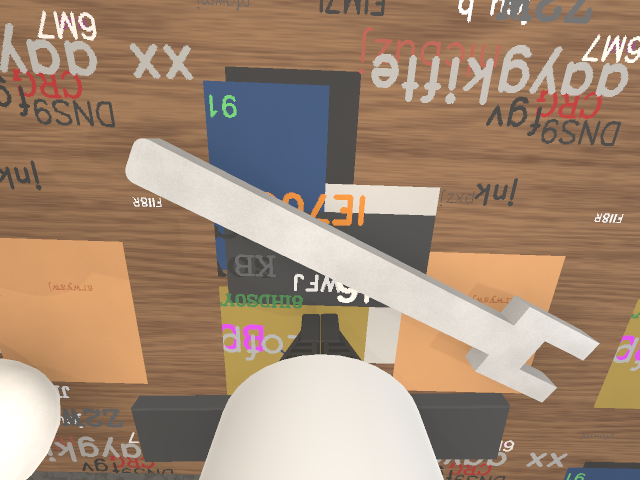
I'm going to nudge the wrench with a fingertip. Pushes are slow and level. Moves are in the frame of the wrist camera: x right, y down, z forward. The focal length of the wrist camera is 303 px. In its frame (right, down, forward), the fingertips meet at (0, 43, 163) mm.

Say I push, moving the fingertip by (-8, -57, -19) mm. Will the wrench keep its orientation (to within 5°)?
No.
